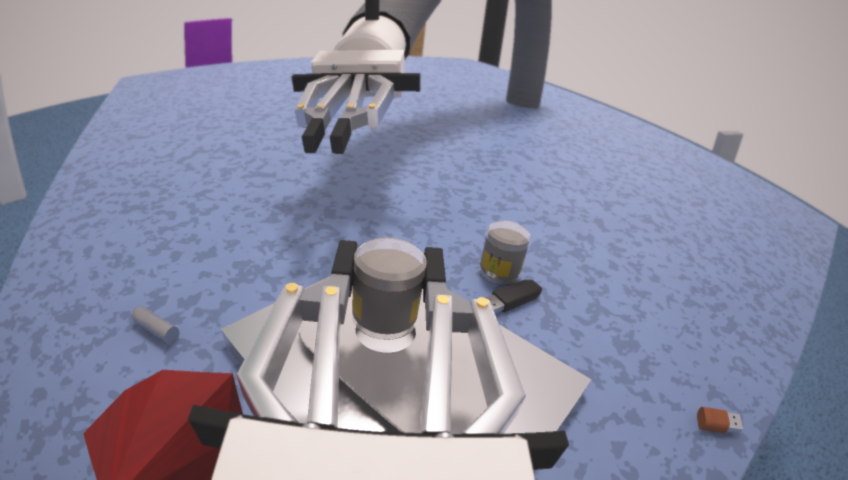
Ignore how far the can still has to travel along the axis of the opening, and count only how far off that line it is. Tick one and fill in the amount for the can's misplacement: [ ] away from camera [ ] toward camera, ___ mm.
Toward camera, 13 mm
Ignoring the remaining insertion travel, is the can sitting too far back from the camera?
No.
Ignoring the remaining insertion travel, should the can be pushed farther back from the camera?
Yes.
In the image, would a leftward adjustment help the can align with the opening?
No
